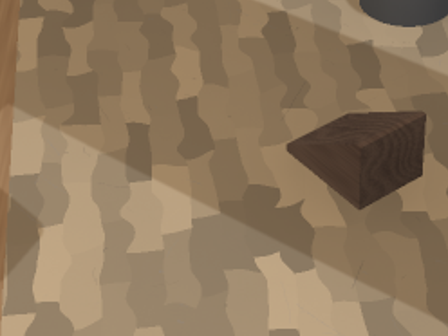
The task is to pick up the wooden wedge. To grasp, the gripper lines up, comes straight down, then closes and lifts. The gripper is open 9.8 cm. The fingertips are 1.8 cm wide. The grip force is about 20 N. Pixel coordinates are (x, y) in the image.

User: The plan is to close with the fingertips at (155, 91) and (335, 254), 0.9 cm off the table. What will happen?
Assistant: The fingers miss it, and close on air.
